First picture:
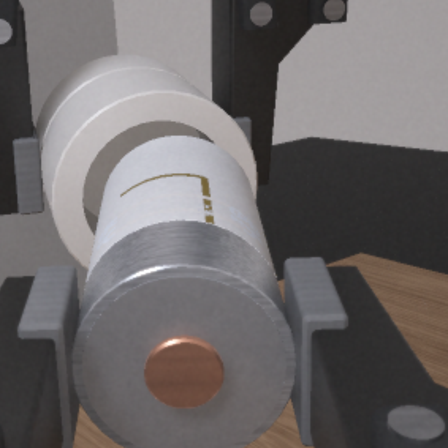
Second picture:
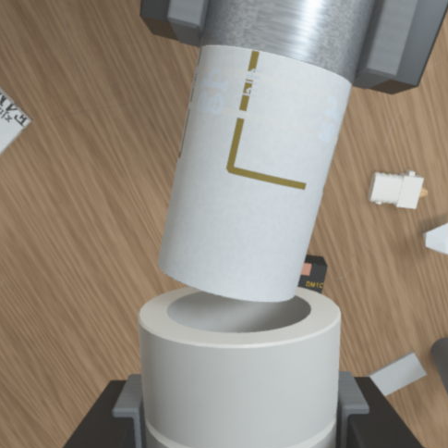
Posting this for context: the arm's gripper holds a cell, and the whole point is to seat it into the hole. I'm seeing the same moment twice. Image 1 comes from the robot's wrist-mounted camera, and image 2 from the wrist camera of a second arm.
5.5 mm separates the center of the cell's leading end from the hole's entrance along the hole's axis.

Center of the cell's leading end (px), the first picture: (178, 207)
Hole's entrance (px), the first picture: (158, 193)
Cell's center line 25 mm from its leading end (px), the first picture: (180, 271)
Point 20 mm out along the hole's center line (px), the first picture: (188, 238)
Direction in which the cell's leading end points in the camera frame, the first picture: [0.01, -0.28, 0.96]
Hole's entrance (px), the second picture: (238, 307)
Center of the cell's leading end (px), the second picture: (226, 277)
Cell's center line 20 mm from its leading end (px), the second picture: (251, 170)
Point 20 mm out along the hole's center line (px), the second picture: (237, 199)
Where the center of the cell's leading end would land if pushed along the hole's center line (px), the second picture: (227, 306)
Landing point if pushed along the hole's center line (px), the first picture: (170, 195)
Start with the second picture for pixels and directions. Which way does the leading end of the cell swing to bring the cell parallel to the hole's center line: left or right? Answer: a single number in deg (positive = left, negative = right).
-13.9
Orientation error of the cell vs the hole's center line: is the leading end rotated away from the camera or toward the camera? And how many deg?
Away, 0.6 deg
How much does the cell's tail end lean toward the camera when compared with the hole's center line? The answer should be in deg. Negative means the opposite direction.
0.6
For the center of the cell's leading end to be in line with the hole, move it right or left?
Right
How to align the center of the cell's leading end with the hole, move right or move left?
Right
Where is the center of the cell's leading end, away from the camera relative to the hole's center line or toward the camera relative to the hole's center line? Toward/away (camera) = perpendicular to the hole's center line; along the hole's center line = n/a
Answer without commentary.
Away
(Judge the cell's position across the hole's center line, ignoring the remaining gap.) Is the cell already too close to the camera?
No
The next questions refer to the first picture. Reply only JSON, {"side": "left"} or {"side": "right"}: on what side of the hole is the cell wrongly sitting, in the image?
{"side": "right"}
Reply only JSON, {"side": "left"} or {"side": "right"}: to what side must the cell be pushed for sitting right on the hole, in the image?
{"side": "left"}
